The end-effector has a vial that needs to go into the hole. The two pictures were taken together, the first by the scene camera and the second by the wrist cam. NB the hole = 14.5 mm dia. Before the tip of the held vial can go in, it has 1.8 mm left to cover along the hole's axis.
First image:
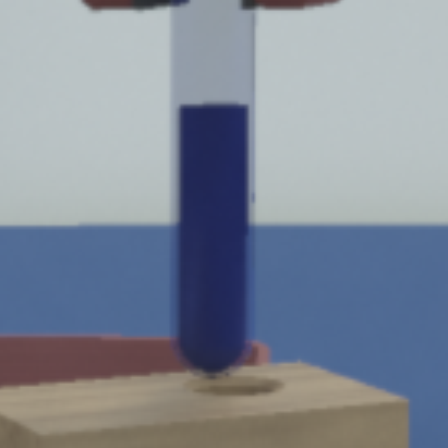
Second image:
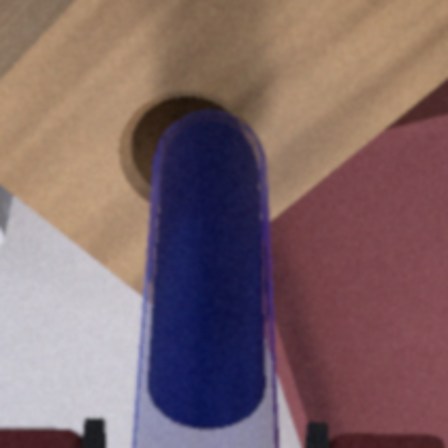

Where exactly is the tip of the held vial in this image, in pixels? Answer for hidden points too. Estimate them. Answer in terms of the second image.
[210, 140]
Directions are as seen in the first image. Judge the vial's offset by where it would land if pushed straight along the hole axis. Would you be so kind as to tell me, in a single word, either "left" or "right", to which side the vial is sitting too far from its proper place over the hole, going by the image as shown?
left
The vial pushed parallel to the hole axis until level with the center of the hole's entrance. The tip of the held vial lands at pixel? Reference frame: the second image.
[210, 132]
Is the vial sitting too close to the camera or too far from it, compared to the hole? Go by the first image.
Too close
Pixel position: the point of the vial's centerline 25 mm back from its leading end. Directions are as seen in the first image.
[212, 229]
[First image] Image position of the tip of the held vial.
[211, 377]
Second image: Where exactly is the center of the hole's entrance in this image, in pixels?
[188, 155]
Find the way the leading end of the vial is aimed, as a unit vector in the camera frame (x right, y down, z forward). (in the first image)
[0.03, 0.98, 0.21]
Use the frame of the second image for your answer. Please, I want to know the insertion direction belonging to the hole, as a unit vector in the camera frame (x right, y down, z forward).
[0.00, -0.71, 0.70]
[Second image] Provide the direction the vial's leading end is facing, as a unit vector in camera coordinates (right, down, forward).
[0.00, -0.71, 0.70]
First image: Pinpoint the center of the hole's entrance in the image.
[233, 385]
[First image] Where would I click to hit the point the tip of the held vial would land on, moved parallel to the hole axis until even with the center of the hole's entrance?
[211, 387]
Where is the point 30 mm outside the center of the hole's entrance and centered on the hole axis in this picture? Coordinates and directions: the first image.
[235, 208]
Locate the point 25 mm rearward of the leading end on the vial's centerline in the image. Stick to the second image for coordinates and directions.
[208, 261]
